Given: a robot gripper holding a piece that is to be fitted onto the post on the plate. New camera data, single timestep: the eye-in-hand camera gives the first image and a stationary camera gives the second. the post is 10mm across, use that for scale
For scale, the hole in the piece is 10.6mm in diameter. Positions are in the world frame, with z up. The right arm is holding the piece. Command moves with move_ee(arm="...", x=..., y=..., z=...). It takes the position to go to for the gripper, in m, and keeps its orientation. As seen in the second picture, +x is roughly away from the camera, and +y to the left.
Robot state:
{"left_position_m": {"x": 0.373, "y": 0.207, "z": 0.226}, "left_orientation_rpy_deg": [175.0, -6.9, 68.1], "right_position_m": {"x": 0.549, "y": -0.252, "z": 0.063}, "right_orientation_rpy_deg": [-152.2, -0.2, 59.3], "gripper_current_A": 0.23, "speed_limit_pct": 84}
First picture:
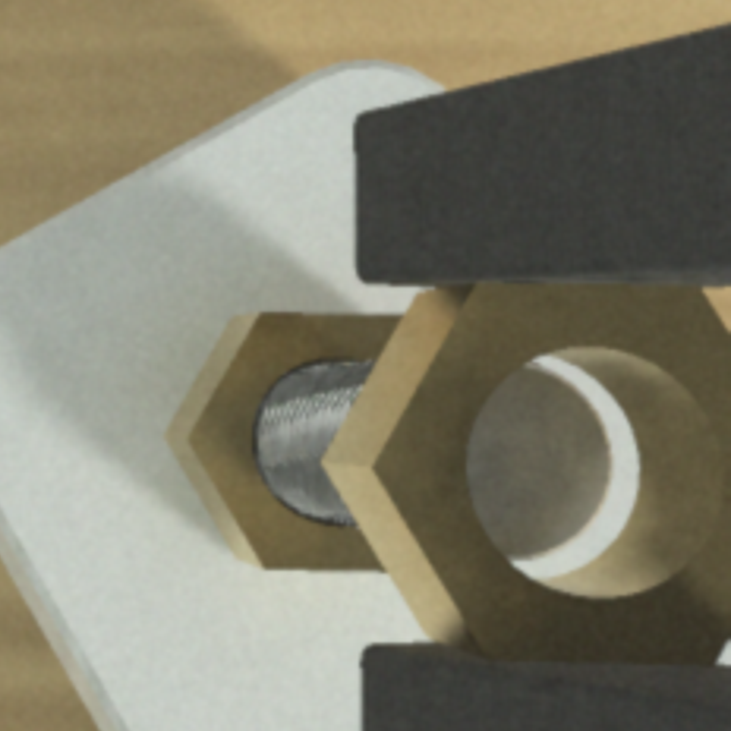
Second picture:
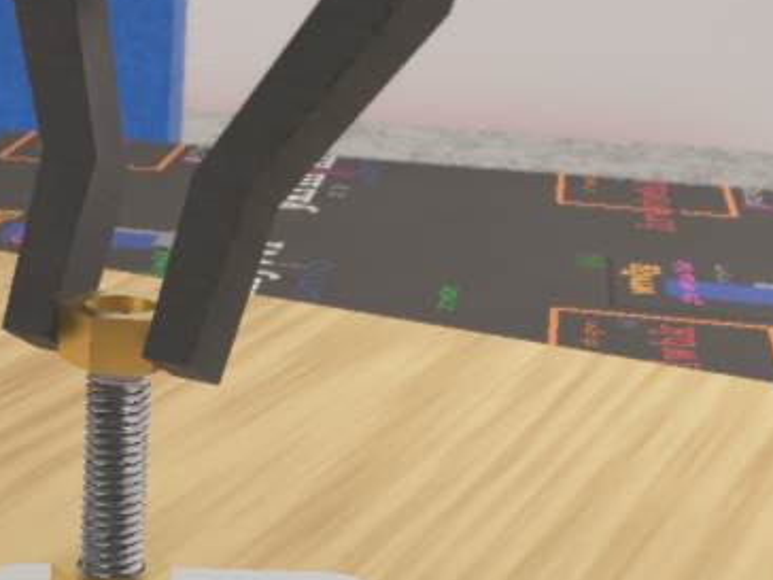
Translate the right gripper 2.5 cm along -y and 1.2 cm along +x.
move_ee(arm="right", x=0.561, y=-0.277, z=0.063)
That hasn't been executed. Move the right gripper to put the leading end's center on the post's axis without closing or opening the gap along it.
move_ee(arm="right", x=0.549, y=-0.252, z=0.063)
